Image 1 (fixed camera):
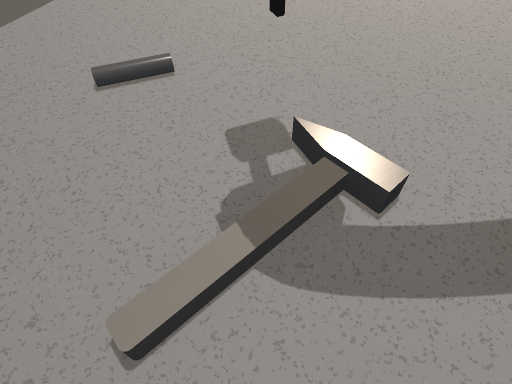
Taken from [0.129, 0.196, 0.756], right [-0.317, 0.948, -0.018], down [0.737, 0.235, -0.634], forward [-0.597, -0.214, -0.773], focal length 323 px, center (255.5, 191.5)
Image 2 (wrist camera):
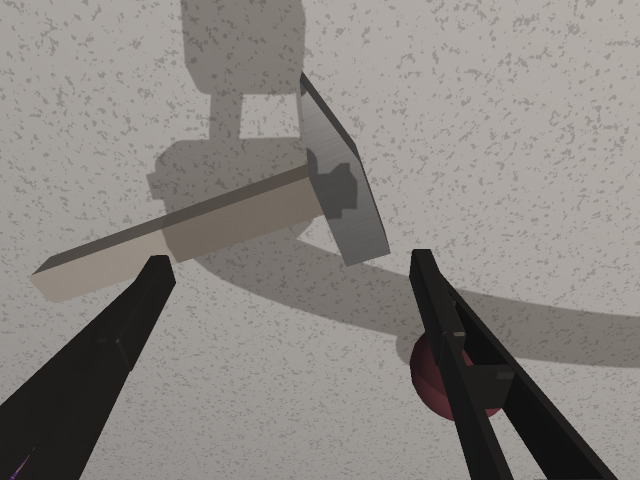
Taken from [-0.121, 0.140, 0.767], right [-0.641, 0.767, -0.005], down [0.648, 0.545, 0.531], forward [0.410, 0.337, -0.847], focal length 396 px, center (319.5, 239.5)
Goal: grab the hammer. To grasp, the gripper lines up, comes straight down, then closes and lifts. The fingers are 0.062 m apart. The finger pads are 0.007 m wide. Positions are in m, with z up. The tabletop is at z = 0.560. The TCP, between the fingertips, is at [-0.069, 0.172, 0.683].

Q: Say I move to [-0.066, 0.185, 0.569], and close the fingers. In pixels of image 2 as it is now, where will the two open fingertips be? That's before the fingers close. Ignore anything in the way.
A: [261, 154] and [381, 150]

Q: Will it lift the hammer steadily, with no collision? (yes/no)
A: yes
